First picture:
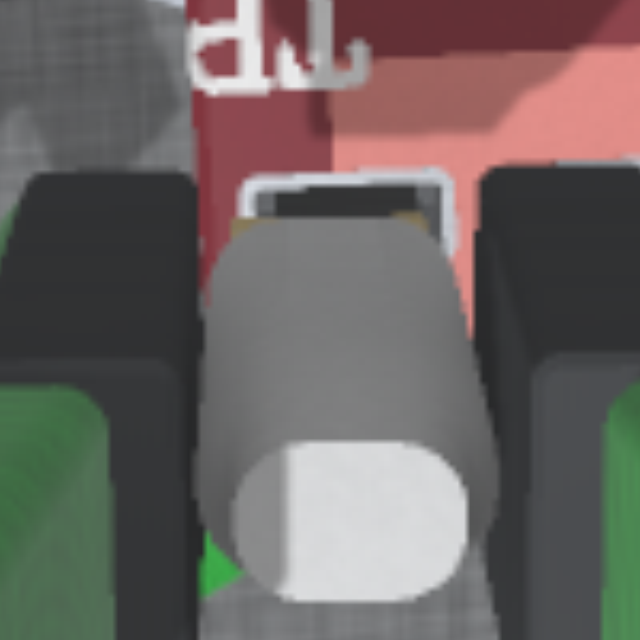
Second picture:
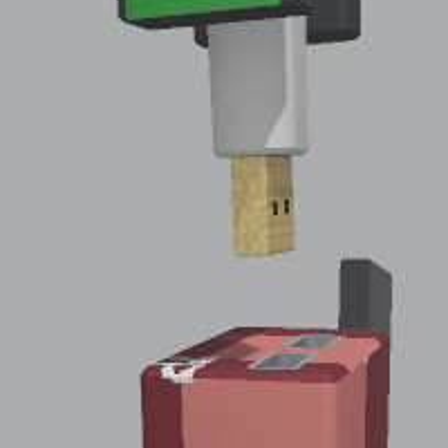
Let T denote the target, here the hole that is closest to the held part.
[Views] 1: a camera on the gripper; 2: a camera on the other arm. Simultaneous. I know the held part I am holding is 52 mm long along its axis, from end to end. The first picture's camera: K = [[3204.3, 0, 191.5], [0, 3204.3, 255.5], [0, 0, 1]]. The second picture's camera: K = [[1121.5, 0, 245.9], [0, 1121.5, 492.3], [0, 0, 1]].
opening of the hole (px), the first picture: [348, 220]
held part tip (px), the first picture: [328, 251]
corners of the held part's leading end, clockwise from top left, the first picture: [231, 217], [425, 214], [425, 284], [232, 287]
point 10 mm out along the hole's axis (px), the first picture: [351, 263]
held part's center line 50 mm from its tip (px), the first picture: [349, 511]
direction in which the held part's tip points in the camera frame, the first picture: [0.02, -0.25, 0.97]
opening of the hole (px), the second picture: [283, 360]
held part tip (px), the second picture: [265, 253]
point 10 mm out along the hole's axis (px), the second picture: [283, 283]
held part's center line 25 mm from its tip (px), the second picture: [257, 45]
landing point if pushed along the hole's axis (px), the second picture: [266, 361]
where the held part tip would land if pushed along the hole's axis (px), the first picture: [326, 192]
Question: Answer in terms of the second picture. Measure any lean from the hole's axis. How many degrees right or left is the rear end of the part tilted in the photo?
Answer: 2° left.
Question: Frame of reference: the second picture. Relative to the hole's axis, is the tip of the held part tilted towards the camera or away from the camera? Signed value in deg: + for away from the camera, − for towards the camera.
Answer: -1
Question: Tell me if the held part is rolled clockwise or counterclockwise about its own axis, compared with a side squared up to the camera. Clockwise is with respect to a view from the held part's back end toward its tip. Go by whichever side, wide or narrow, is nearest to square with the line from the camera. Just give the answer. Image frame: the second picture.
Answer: clockwise
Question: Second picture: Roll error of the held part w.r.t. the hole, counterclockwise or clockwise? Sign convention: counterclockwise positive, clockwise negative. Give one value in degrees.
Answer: -2
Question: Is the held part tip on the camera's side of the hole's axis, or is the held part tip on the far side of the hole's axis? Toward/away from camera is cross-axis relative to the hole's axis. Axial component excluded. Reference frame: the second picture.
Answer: camera's side
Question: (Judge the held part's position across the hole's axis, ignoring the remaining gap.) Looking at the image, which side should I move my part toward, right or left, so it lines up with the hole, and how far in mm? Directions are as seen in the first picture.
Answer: Right, 1 mm
